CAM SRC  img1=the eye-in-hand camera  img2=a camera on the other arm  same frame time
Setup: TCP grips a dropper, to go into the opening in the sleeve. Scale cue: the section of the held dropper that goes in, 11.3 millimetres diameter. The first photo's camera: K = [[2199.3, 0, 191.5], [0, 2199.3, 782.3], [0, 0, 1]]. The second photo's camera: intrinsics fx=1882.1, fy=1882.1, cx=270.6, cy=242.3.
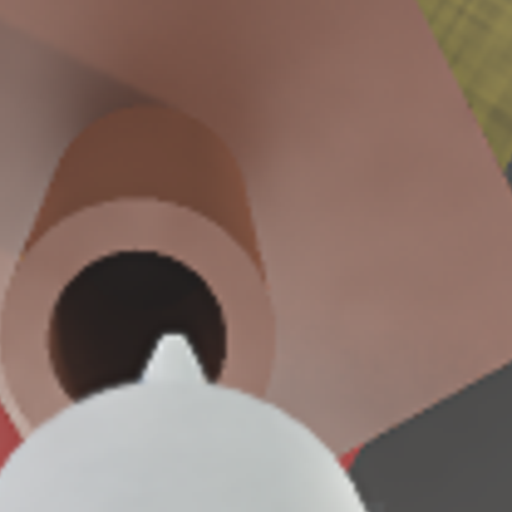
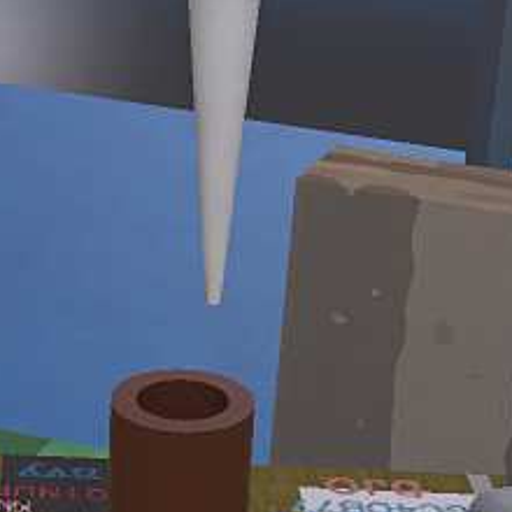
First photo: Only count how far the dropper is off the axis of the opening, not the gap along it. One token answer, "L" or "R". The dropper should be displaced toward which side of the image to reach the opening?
L

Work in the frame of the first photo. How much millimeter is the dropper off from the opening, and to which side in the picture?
2.9 mm to the right

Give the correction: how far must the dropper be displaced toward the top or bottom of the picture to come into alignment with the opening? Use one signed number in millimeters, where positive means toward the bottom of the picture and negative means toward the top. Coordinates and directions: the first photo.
+2.7 mm

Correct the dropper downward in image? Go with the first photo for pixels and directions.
Yes
